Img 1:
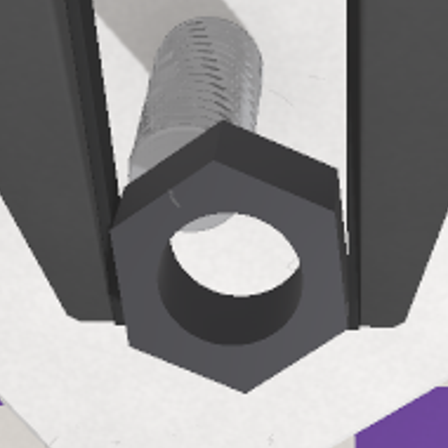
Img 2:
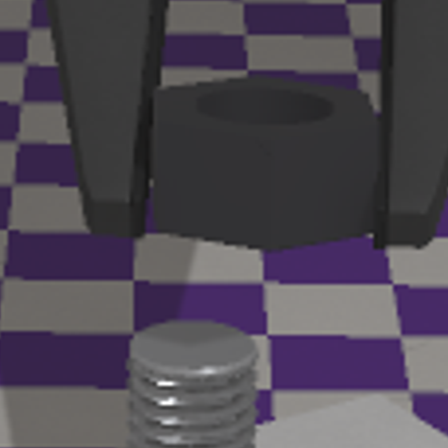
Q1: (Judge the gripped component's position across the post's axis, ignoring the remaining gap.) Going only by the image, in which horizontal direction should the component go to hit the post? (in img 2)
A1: Leftward
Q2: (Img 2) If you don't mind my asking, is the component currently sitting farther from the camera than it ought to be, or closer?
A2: farther
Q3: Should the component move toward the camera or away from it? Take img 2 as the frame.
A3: toward
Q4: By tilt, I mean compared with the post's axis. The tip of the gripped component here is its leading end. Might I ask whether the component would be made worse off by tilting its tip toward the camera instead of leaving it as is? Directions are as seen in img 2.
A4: Yes
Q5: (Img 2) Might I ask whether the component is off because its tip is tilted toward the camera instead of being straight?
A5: Yes
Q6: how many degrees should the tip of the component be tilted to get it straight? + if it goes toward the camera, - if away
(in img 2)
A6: -5°
